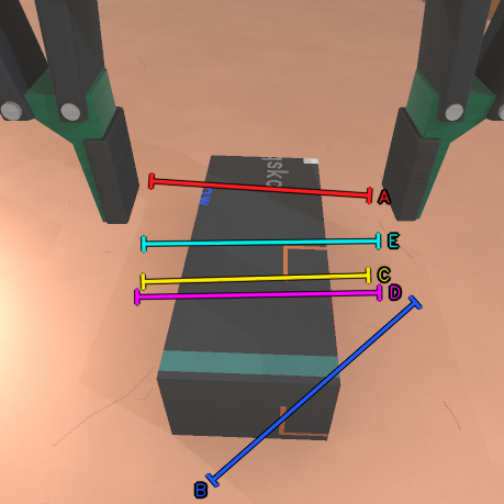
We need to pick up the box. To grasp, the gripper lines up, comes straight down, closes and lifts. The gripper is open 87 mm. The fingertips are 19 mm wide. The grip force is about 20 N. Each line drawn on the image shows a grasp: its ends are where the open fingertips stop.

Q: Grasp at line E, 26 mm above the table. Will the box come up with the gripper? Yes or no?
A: Yes
